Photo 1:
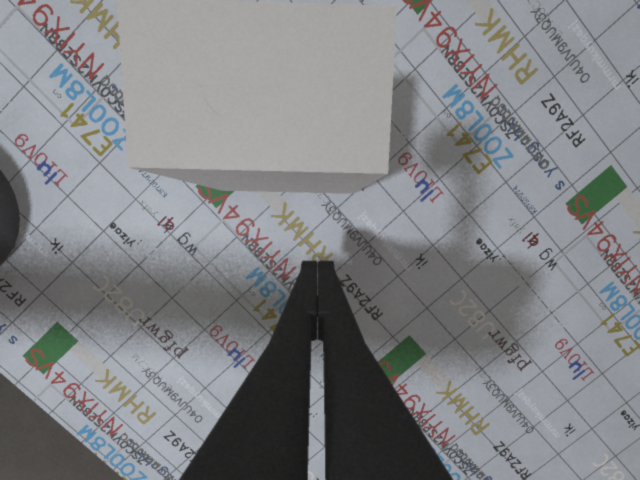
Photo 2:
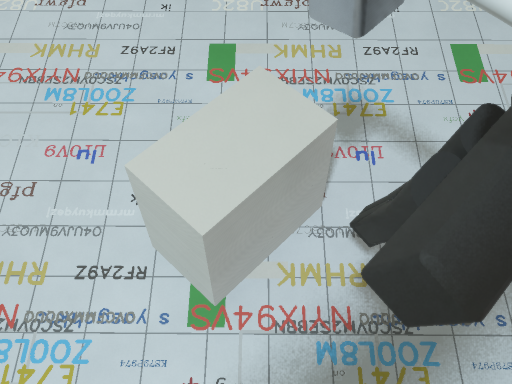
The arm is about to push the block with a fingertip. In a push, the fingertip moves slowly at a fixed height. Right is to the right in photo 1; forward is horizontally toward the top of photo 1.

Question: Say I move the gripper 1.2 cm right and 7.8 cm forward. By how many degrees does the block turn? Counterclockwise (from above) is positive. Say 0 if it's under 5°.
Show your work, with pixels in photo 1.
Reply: The push goes from [317, 273] to [339, 129].
In photo 1, it goes mostly up.
The center of mass is at [278, 131]. Projected to the push's height, it's at [272, 118].
The push's line passes right of the center of mass.
Pushing up, right of the center of mass, turns it counterclockwise.
Answer: 27

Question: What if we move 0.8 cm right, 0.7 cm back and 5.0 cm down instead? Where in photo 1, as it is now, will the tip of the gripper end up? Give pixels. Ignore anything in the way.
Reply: [327, 266]

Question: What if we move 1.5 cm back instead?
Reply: [317, 298]

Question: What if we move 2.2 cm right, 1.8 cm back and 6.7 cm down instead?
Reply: [343, 274]

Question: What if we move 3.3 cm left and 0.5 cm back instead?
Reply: [259, 281]
